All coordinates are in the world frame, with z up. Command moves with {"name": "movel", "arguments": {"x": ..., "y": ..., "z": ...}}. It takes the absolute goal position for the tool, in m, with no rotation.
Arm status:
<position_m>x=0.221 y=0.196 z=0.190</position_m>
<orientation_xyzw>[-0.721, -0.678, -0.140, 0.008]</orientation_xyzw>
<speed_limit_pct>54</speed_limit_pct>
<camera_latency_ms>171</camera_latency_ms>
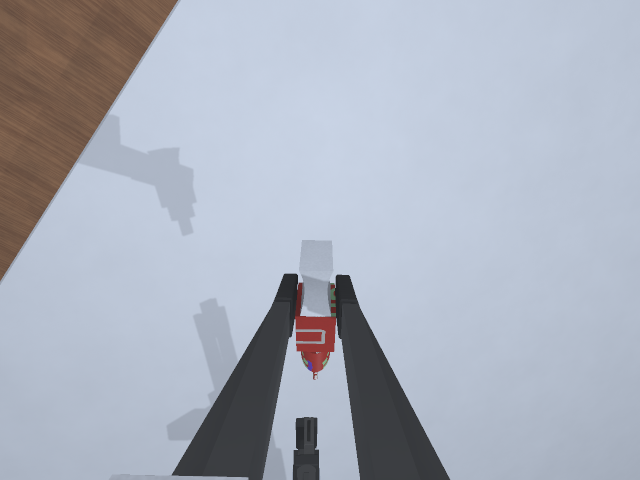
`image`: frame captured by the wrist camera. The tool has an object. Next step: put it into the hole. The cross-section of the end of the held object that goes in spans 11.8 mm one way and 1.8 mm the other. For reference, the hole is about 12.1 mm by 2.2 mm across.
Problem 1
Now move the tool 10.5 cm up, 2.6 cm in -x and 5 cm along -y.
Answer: {"name": "movel", "arguments": {"x": 0.195, "y": 0.146, "z": 0.295}}
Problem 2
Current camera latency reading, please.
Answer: 171 ms
